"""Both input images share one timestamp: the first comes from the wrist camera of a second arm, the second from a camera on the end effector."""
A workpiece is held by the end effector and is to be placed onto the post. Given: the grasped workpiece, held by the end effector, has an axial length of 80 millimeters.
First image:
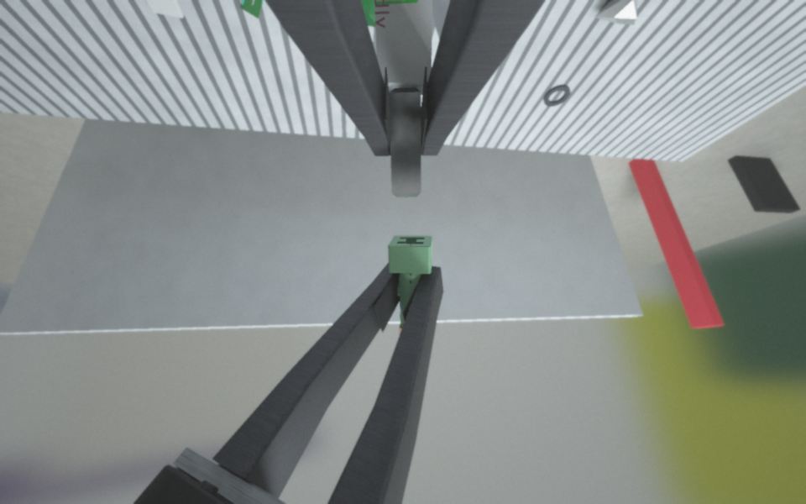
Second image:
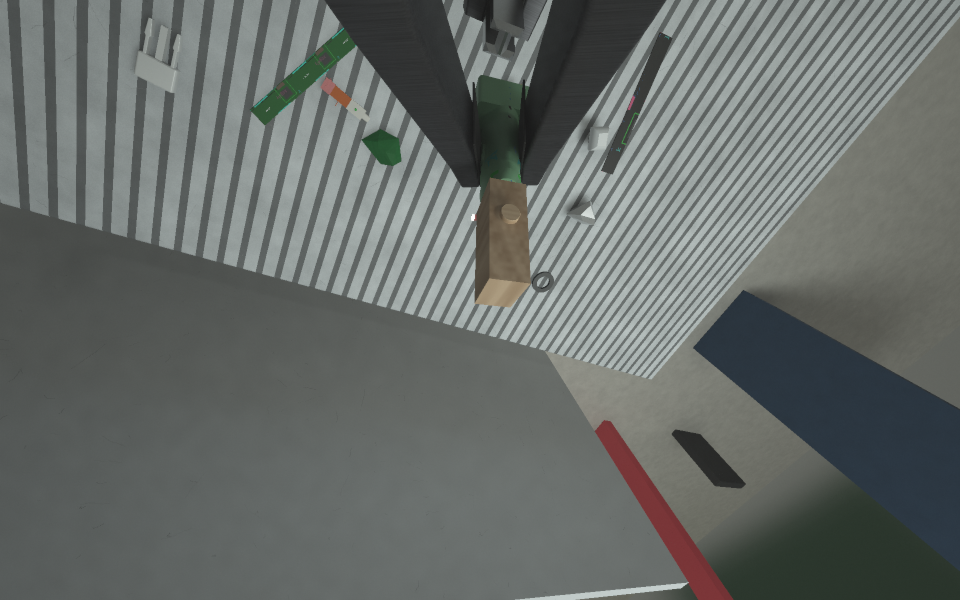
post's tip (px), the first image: (406, 196)
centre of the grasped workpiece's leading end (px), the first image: (411, 240)
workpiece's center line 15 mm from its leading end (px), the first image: (411, 268)
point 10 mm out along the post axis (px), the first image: (407, 217)
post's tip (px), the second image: (502, 43)
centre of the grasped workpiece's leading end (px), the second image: (499, 105)
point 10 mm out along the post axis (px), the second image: (503, 60)
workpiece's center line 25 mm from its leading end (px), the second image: (499, 154)
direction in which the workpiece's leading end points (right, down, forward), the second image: [0.02, -0.92, 0.40]
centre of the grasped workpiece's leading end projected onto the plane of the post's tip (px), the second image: (498, 66)
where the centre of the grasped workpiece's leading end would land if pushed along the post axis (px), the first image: (410, 193)
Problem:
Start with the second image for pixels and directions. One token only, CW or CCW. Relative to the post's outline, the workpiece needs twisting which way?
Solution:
CW
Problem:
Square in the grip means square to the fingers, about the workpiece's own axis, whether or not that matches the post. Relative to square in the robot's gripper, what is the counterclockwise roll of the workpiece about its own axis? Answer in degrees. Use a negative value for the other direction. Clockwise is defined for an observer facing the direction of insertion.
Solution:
-17.0
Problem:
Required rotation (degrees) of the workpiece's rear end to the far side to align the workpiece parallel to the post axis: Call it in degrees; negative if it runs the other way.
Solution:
0.0
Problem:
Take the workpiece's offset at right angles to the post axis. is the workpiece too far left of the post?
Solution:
yes
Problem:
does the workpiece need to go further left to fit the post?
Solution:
no
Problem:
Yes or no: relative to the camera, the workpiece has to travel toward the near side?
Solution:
Yes
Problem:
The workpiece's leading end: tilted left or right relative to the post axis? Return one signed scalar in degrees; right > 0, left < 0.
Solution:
0.0
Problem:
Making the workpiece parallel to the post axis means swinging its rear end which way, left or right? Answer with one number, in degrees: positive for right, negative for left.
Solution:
0.0
